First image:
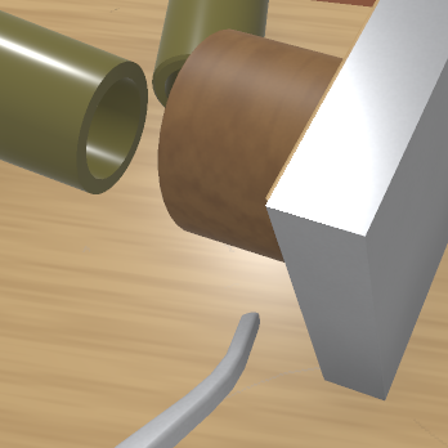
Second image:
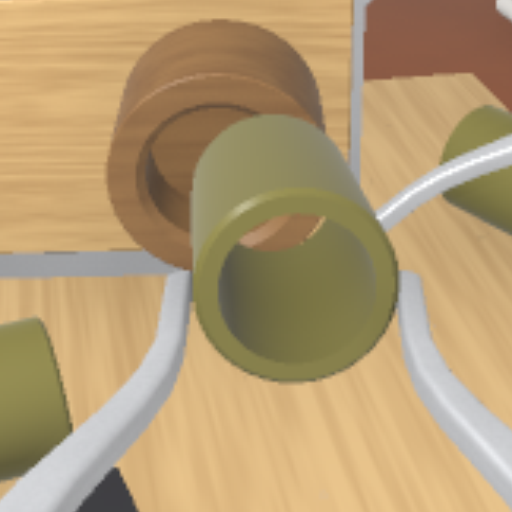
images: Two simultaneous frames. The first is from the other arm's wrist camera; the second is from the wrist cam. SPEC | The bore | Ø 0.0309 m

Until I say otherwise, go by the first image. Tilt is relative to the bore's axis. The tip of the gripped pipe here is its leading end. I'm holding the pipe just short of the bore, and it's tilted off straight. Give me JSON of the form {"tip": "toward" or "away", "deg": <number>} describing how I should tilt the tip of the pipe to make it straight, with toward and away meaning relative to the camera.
{"tip": "toward", "deg": 12}

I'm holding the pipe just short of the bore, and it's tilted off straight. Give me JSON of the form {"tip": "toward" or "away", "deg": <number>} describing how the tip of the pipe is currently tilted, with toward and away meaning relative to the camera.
{"tip": "away", "deg": 12}

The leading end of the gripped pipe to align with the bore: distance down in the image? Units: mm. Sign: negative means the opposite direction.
-5.3

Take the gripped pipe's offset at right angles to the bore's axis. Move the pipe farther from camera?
Yes

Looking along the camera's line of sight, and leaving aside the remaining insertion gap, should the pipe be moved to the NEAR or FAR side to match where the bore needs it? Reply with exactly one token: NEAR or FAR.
FAR

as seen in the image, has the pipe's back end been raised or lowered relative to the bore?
it's been raised.

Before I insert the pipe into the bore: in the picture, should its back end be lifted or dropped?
Dropped
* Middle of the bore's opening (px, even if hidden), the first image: (217, 135)
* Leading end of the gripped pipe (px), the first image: (114, 129)
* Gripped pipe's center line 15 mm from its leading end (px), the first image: (49, 104)
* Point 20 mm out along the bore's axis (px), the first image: (142, 113)
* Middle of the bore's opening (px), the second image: (218, 180)
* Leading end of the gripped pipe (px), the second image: (271, 193)
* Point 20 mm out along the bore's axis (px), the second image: (216, 228)
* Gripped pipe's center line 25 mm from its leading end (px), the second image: (282, 233)
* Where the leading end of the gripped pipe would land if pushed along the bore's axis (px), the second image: (269, 151)
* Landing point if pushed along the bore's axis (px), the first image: (187, 151)
